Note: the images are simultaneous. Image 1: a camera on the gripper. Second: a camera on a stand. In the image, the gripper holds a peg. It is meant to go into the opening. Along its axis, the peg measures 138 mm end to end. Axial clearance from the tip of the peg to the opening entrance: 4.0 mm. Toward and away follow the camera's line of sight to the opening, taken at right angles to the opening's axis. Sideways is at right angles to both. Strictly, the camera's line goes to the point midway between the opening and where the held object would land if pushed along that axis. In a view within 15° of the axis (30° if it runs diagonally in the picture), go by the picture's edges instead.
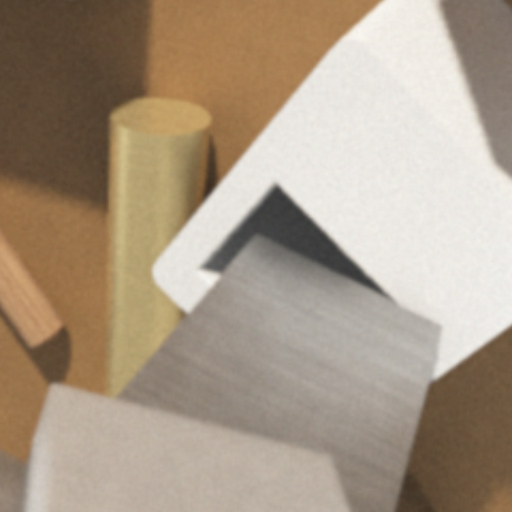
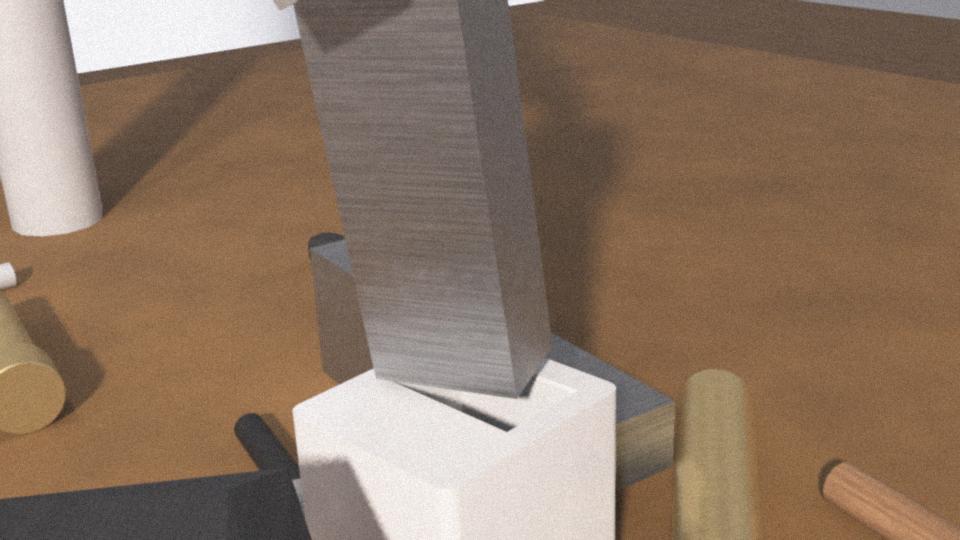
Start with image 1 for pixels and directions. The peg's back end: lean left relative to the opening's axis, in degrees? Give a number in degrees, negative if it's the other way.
-2

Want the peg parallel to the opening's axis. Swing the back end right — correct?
No

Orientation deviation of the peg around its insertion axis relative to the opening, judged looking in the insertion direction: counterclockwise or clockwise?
counterclockwise

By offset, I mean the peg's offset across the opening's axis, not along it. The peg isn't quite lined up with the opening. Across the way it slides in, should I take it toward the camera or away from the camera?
toward

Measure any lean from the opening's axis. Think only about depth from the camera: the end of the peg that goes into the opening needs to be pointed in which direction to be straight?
Toward the camera

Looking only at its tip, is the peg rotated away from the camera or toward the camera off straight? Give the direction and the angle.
Away from the camera, 8°

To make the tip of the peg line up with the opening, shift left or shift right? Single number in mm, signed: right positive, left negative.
-4.7

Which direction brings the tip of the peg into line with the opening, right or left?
Left
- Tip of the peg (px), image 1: (320, 333)
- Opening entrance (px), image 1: (307, 302)
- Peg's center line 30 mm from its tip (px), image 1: (279, 410)
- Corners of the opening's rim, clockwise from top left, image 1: (275, 185), (424, 335), (336, 404), (199, 271)
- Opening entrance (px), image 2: (481, 385)
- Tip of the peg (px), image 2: (464, 362)
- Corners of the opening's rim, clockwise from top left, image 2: (391, 379), (459, 346), (573, 390), (506, 430)
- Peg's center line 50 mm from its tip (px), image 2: (428, 153)
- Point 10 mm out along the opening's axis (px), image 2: (479, 343)
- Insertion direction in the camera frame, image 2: [0.04, 0.93, 0.38]
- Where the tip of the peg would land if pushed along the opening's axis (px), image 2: (465, 378)
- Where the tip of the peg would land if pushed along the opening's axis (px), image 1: (327, 322)
